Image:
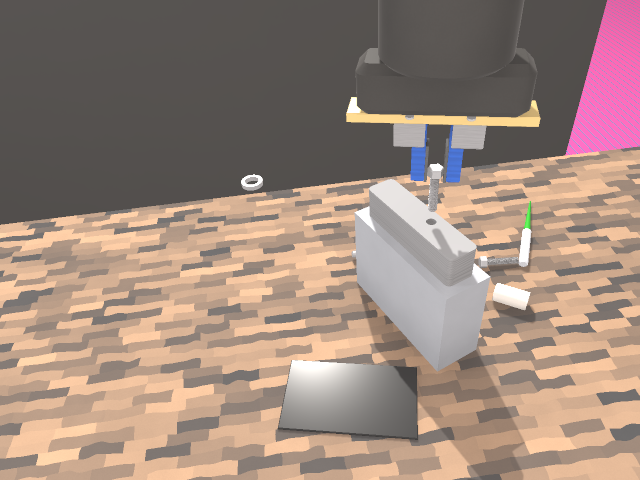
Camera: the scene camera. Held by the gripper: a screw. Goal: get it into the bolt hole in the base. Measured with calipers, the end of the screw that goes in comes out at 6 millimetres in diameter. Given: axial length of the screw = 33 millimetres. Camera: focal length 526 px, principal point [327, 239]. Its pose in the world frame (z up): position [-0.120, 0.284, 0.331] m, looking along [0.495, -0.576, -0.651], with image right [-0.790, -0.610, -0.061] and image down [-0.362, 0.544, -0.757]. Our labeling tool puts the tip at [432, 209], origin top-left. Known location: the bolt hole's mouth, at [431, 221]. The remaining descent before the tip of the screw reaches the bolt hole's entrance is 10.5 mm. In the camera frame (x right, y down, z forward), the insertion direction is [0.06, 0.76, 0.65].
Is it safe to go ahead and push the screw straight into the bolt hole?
Yes. It's lined up and straight, so push it straight in.
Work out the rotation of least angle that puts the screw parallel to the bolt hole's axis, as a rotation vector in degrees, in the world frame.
[0, 0, 0]
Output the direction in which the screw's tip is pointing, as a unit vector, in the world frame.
[0.00, 0.00, -1.00]
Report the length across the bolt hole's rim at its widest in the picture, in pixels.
10
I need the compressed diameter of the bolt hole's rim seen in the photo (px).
6
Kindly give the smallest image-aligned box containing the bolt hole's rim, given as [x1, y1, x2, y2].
[426, 218, 436, 225]
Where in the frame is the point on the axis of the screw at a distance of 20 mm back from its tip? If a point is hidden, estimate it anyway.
[434, 184]
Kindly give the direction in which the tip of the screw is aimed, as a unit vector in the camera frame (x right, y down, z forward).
[0.06, 0.76, 0.65]
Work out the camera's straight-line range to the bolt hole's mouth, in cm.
36.5 cm
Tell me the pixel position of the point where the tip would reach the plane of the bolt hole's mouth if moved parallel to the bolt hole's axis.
[431, 221]
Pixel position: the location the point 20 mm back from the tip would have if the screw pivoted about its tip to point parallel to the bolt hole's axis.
[434, 184]
